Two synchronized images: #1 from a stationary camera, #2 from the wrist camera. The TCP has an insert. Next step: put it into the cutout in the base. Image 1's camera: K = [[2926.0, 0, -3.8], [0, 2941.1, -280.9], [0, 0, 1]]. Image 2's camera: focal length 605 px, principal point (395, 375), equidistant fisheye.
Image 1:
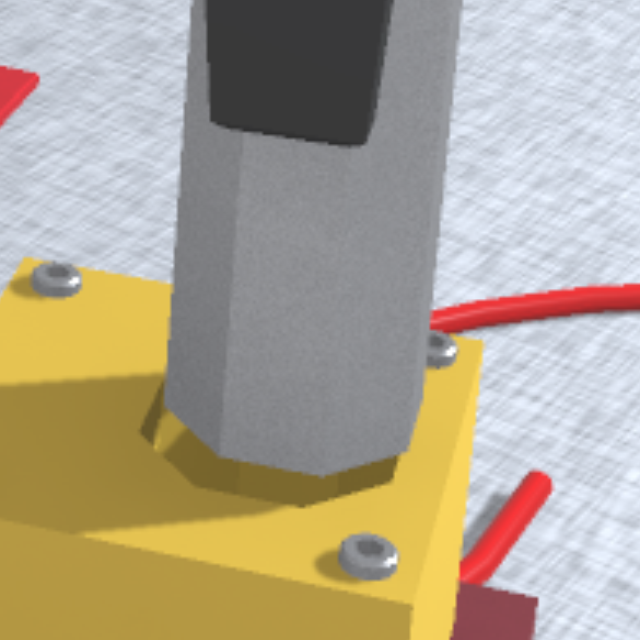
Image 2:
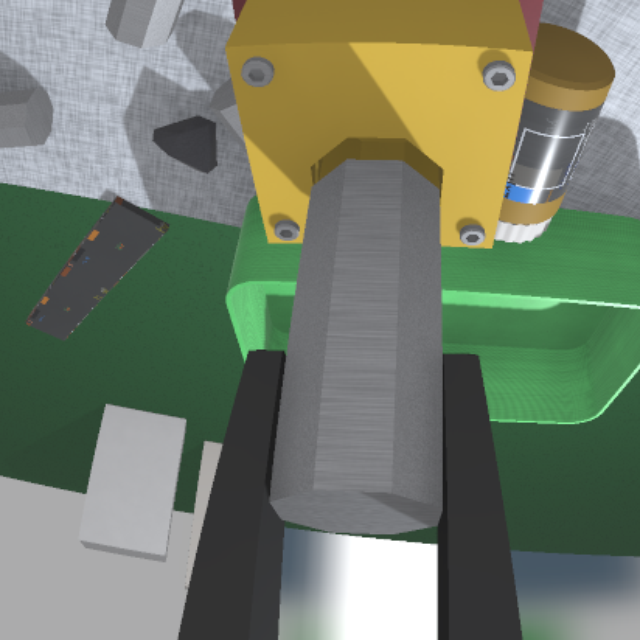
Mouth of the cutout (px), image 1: (274, 429)
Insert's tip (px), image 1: (293, 402)
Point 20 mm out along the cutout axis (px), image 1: (287, 267)
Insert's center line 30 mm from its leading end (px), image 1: (314, 153)
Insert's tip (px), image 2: (375, 205)
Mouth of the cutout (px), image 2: (377, 186)
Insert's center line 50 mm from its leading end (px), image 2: (362, 421)
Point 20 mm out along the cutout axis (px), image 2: (372, 257)
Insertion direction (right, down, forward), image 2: [0.03, -0.88, 0.47]
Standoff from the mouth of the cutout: 3.9 mm
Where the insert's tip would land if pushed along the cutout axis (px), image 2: (376, 192)
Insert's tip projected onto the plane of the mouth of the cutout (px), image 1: (291, 433)
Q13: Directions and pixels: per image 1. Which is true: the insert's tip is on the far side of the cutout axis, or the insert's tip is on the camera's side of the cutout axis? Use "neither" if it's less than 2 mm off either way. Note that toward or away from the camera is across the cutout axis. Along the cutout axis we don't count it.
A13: neither
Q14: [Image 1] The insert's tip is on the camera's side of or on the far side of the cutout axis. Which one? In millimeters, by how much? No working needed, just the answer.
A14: Camera's side, 0.4 mm
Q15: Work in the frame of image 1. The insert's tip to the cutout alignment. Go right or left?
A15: Left
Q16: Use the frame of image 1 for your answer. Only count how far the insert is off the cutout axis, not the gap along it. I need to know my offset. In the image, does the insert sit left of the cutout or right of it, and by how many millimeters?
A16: Right of it, 1.9 mm
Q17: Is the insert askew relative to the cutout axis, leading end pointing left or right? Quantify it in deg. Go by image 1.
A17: Right, 0.1 degrees
